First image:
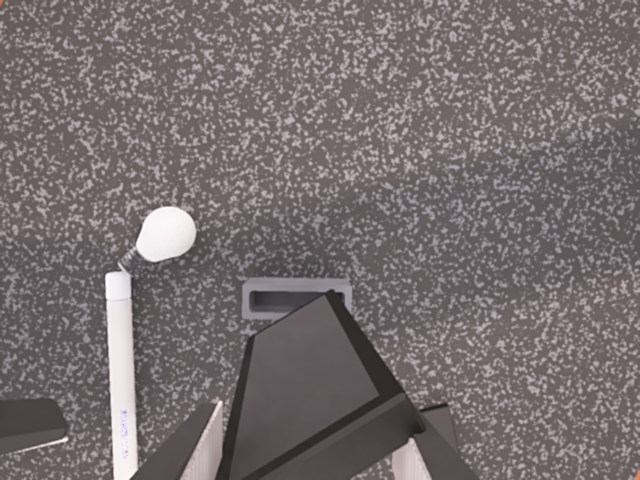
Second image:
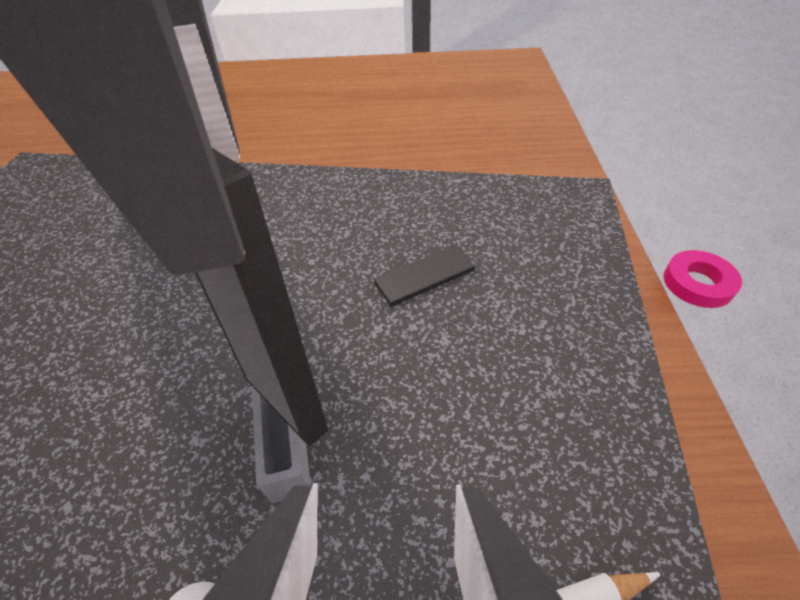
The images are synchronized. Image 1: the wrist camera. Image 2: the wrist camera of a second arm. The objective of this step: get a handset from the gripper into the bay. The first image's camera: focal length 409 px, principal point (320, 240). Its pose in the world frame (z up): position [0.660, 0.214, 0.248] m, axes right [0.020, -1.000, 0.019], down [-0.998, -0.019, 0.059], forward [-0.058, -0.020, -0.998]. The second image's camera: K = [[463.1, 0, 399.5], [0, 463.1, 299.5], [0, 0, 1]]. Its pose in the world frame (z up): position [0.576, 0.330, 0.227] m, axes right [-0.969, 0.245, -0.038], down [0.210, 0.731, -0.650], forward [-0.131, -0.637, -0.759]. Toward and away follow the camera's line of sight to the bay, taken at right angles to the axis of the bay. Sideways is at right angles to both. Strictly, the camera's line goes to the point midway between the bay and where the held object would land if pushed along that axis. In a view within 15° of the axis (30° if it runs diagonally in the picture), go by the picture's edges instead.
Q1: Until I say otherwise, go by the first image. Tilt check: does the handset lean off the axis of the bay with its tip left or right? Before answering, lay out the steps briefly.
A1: Tip at (295, 321)
50 mm back along its center line: (300, 356)
If it were straight, that would be at (289, 355)
The difference has a component of 10.8 px right
At about 2.63 px/mm, that's 10.8 / 2.63 = 4.1 mm
Its rear end leans asin(4.1 / 50) = 5° that way, so its tip points left
=> left

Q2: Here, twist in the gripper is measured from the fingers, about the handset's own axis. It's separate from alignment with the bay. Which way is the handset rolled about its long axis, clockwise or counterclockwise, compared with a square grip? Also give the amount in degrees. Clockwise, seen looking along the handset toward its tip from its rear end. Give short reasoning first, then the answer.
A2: Across its tip, its midline runs from (253, 345) to (335, 297)
Square in the fingers, that would run from (247, 321) to (342, 321)
So it's rolled about 31° counterclockwise
=> counterclockwise, 31°

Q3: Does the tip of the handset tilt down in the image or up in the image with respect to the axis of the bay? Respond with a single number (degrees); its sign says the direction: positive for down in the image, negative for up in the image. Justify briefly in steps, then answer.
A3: Tip at (295, 321)
50 mm back along its center line: (300, 356)
If it were straight, that would be at (289, 355)
The difference has a component of 1.8 px down in the image
At about 2.58 px/mm, that's 1.8 / 2.58 = 0.7 mm
Its rear end leans asin(0.7 / 50) = 1° that way, so its tip points up in the image
=> -1

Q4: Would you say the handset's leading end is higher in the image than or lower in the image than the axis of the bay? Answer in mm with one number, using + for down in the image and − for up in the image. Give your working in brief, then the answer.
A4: Tip at (295, 321), bay at (297, 302)
Gap along the axis ≈ 11.1 mm
Pushed straight in, it lands at (296, 316)
Its miss has a component of 13.9 px down in the image
Scale that way ≈ 1.87 px/mm
Offset = 13.9 / 1.87 = 7.4 mm
=> 7.4

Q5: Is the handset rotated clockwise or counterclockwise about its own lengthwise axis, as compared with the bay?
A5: counterclockwise

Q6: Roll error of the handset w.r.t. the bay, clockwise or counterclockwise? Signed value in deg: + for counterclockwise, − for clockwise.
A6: 31
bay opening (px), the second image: (274, 418)
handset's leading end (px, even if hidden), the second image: (285, 403)
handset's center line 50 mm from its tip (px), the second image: (254, 327)
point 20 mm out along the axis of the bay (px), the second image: (262, 396)
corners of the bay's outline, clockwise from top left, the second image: (258, 375), (282, 369), (292, 468), (264, 475)
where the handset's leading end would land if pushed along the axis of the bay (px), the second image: (290, 415)

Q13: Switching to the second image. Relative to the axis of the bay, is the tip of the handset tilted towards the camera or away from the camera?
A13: towards

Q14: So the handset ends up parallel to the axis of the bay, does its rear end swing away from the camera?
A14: no
